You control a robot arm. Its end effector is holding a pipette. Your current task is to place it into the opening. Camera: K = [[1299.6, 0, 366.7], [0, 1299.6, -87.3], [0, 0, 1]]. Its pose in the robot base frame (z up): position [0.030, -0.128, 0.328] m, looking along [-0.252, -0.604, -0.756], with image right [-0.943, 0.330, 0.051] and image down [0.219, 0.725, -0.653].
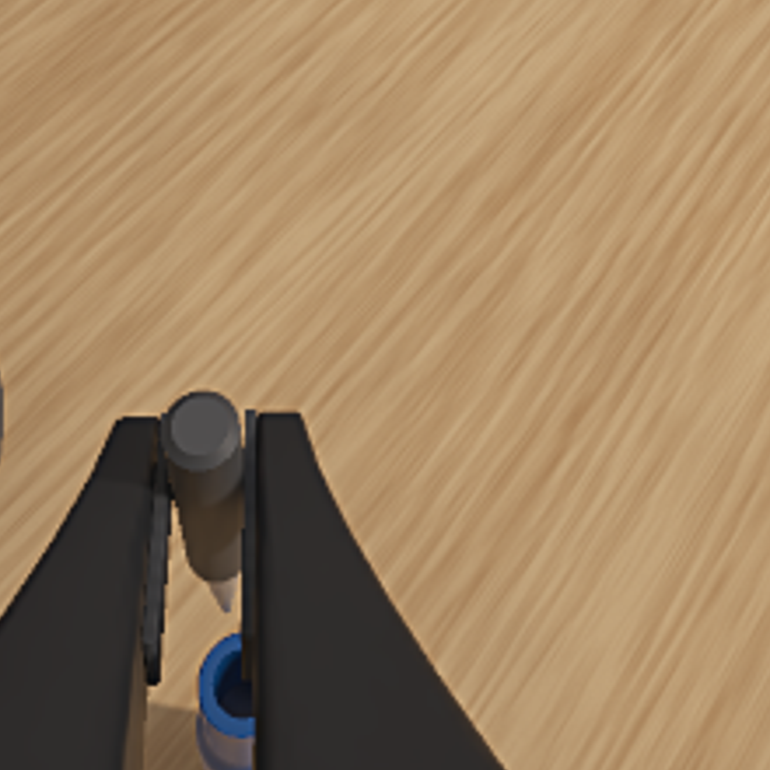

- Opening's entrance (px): (243, 683)
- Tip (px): (226, 608)
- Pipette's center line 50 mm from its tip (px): (208, 484)
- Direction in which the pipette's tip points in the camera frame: [-0.05, 0.65, 0.76]
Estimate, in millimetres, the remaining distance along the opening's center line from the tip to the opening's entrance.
Unclear from nearly end-on: roughly 42 to 67 mm. A side view would help.
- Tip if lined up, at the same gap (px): (235, 607)
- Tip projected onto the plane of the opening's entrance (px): (236, 683)
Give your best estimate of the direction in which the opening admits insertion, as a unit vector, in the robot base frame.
[0.00, 0.00, -1.00]
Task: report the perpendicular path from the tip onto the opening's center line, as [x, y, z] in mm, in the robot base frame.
[-1.1, 0.3, 0.0]
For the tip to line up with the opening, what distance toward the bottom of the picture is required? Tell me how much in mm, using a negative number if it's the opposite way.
-0.1
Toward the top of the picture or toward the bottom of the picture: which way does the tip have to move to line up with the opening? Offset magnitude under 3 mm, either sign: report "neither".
neither
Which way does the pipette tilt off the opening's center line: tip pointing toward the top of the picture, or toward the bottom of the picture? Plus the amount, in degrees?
0 degrees
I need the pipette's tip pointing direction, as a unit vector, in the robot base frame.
[0.00, 0.00, -1.00]
